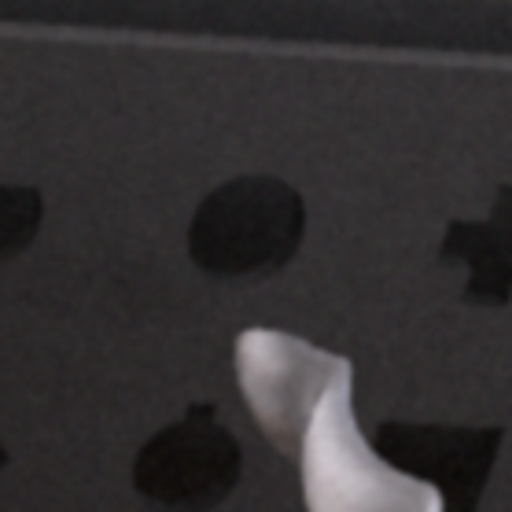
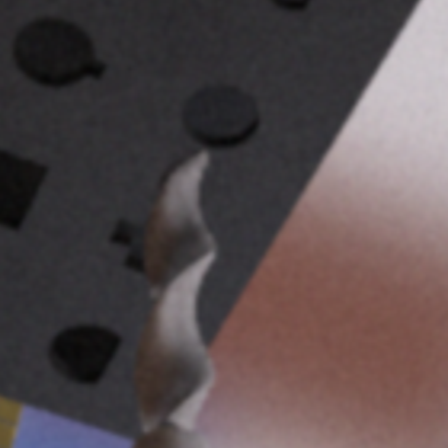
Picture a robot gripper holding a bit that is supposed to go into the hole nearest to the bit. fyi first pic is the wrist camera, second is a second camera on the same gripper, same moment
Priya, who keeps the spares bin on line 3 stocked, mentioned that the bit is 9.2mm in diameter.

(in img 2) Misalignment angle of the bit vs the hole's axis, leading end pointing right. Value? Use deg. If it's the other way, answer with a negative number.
0
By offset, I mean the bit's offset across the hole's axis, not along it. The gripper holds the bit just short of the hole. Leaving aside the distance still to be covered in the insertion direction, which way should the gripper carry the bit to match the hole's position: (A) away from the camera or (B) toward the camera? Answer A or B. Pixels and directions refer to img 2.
A
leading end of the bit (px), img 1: (280, 356)
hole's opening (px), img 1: (246, 231)
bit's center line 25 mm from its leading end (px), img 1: (361, 489)
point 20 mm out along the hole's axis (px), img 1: (305, 316)
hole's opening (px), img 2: (220, 117)
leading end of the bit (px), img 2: (183, 172)
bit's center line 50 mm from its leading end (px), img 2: (172, 438)
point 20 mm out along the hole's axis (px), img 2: (219, 201)
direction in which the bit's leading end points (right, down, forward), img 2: [0.00, -0.55, 0.83]
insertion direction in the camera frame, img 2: [0.01, -0.56, 0.83]
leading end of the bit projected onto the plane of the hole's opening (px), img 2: (186, 104)
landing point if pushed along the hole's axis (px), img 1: (233, 284)
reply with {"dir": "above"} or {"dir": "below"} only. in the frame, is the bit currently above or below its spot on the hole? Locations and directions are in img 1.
{"dir": "below"}
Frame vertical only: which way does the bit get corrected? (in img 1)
Toward the top
